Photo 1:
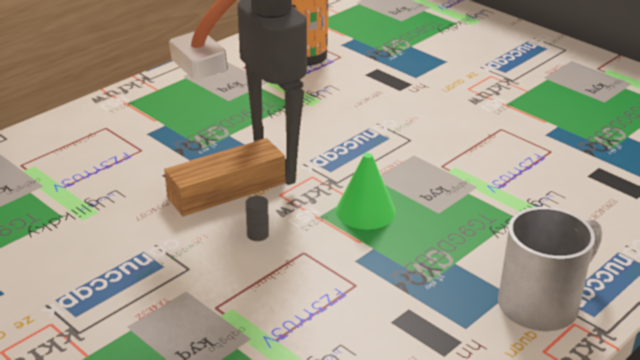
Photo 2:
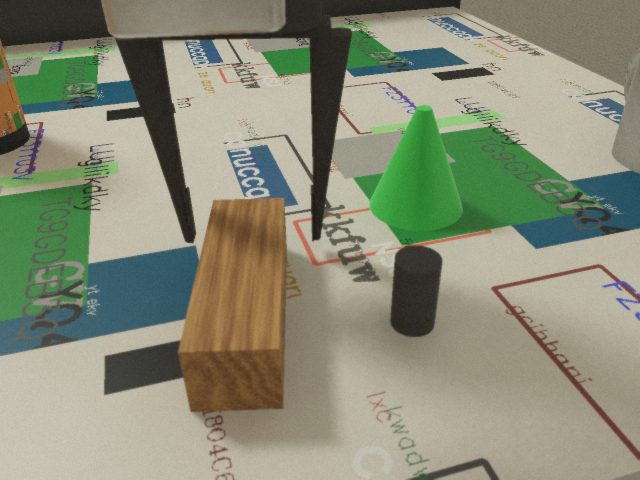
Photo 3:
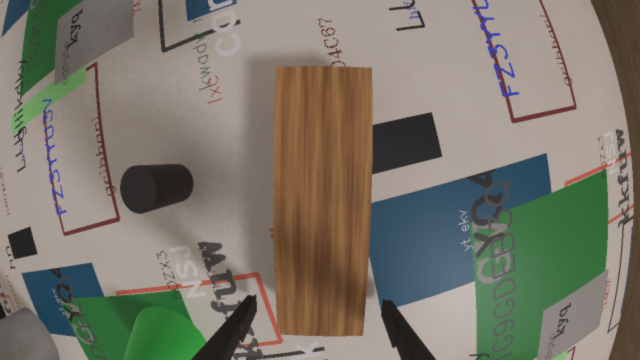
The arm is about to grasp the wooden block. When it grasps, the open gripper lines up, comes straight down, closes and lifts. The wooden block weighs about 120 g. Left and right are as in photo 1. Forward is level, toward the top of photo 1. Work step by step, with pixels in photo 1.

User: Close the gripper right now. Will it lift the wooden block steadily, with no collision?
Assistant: Open fingertips: (260, 151) and (289, 182)
Their height above the table: 12 mm
Way in: clear.
The fingers overlap it by 26 mm from their tips.
Width at the pads: 42 mm
Once gripped, the pads press on it head-on.
Weight: about 120 g
Center of mass: (226, 176), 62 mm horizontally from the middle of where it's gripped
The pads can hold that.
Answer: Yes.
